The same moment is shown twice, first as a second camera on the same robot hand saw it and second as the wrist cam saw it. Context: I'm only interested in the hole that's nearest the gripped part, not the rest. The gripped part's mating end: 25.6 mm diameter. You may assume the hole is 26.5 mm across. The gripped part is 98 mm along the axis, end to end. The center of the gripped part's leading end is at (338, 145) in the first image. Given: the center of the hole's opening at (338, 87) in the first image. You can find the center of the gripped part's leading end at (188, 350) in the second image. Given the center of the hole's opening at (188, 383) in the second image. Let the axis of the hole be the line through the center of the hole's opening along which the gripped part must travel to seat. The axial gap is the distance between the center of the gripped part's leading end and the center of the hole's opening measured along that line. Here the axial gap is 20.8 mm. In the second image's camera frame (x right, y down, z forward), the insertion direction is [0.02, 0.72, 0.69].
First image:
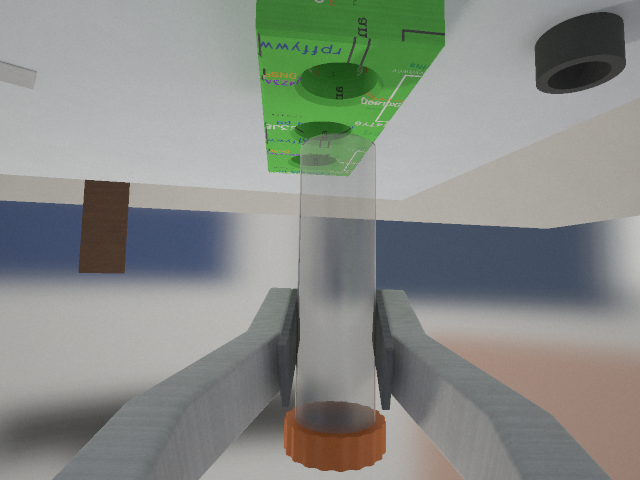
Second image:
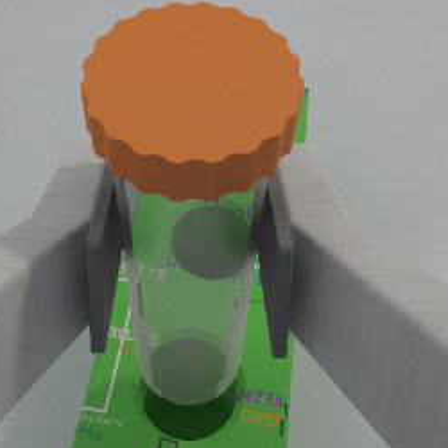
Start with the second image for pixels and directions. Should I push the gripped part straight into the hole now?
Yes. It's lined up and straight, so push it straight in.
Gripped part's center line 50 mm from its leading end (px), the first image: (336, 293)
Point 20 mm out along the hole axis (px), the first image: (338, 143)
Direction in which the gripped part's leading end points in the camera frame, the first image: [0.02, -1.00, 0.09]
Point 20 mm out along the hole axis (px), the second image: (188, 352)
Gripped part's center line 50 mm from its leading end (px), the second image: (189, 245)
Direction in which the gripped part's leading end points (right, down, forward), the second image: [0.02, 0.71, 0.70]
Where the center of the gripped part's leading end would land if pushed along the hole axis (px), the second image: (187, 383)
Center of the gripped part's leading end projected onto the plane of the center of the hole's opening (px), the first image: (339, 87)
